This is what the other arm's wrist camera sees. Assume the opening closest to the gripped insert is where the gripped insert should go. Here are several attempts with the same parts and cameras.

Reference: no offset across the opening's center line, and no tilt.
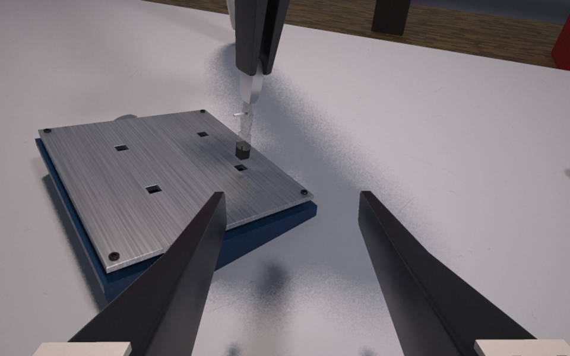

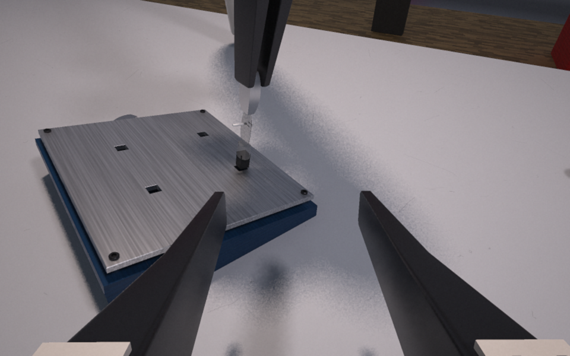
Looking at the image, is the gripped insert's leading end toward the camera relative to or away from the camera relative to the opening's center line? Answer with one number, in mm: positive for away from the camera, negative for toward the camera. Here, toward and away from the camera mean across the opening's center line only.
1.3
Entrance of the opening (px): (240, 167)
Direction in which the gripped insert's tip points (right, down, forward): [-0.15, 0.84, 0.52]

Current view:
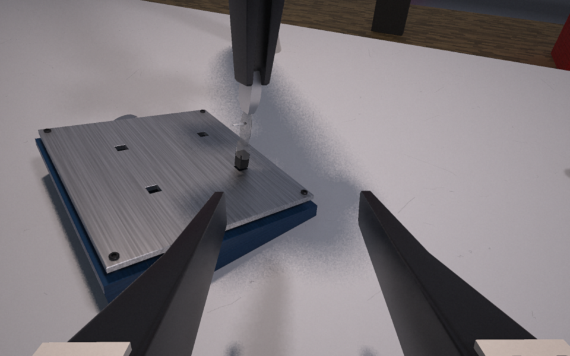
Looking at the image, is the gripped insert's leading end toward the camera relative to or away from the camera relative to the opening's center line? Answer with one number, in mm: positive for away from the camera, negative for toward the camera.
-0.2
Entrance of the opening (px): (240, 167)
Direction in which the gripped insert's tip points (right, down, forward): [-0.16, 0.84, 0.52]

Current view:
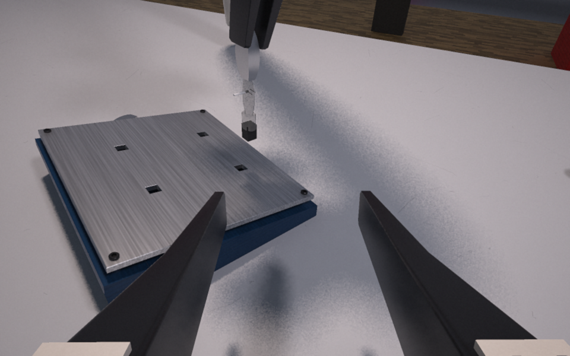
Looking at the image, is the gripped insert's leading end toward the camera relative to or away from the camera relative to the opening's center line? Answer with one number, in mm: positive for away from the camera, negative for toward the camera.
-5.6
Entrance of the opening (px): (240, 167)
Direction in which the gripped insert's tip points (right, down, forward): [-0.04, 0.80, 0.60]

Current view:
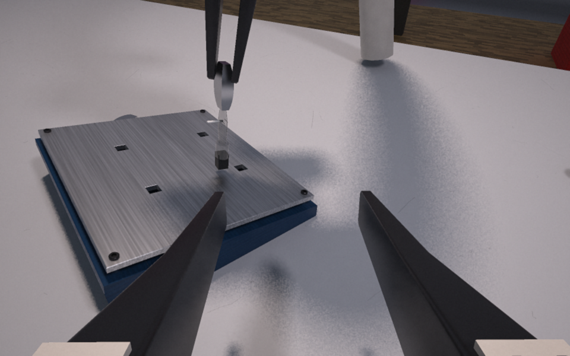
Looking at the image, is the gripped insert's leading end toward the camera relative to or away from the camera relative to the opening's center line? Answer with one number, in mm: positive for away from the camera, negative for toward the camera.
-10.5
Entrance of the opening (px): (240, 167)
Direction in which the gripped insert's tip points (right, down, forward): [-0.11, 0.87, 0.47]

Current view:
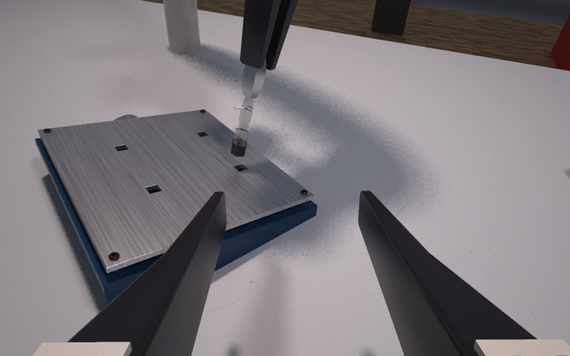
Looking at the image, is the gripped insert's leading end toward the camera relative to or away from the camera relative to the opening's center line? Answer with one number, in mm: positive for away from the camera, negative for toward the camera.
-0.1
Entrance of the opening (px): (240, 167)
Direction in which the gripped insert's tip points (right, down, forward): [-0.24, 0.91, 0.35]

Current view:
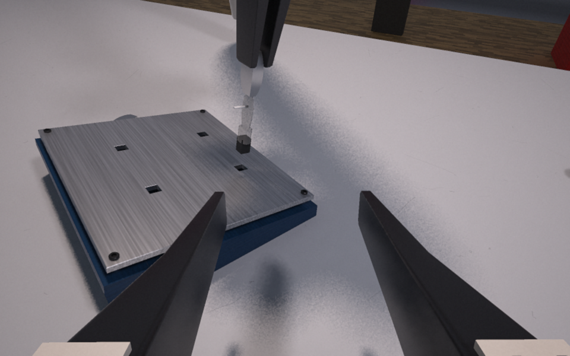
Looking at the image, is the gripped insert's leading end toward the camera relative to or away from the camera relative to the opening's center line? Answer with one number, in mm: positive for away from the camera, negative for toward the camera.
0.1
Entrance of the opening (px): (240, 167)
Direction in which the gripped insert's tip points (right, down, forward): [-0.16, 0.84, 0.52]

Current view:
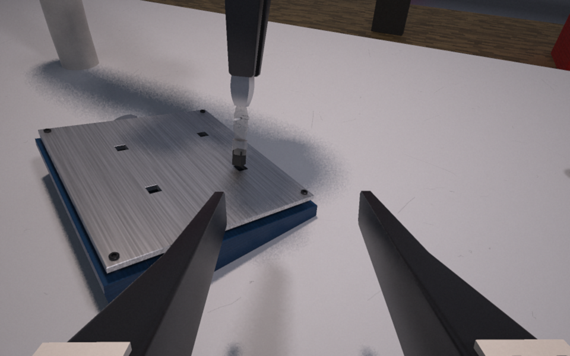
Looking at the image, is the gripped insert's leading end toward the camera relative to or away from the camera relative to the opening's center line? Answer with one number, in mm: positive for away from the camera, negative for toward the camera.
-0.5
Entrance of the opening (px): (240, 167)
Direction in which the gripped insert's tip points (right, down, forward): [-0.08, 0.94, 0.32]
